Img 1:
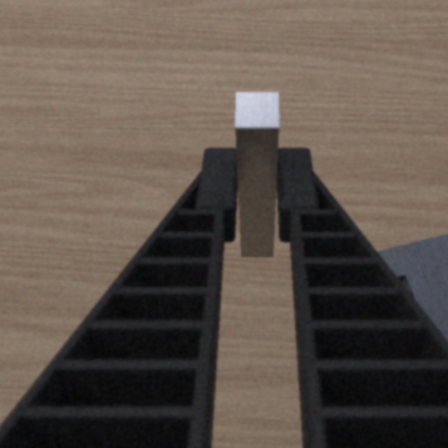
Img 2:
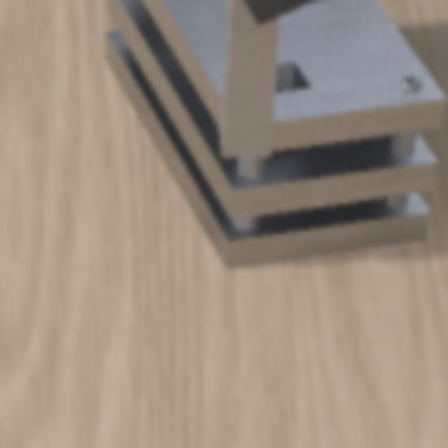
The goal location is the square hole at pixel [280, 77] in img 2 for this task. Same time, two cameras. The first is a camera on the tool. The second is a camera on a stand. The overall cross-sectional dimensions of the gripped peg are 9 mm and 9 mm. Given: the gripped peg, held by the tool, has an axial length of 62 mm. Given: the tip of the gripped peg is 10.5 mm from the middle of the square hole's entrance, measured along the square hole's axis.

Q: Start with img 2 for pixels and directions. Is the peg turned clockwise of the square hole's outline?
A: Yes.
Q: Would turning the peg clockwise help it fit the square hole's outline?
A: No.
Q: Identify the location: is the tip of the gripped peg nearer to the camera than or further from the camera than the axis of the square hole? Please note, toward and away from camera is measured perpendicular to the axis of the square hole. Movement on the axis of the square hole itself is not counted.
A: nearer
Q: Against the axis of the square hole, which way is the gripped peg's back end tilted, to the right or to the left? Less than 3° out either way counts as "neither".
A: neither
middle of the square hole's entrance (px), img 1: [395, 295]
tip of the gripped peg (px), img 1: [257, 242]
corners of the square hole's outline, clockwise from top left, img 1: [372, 283], [405, 274], [418, 308], [384, 317]
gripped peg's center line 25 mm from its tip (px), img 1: [257, 198]
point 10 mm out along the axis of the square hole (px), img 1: [401, 282]
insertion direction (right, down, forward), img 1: [0.00, 0.58, 0.81]
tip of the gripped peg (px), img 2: [244, 143]
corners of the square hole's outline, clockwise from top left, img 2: [247, 67], [294, 61], [312, 88], [264, 94]
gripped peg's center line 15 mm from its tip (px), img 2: [248, 77]
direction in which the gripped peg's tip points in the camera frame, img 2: [-0.02, 0.80, 0.60]
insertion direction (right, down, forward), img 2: [-0.04, 0.80, 0.60]
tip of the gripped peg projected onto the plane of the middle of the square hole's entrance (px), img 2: [240, 188]
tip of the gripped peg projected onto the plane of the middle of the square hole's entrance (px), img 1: [257, 256]
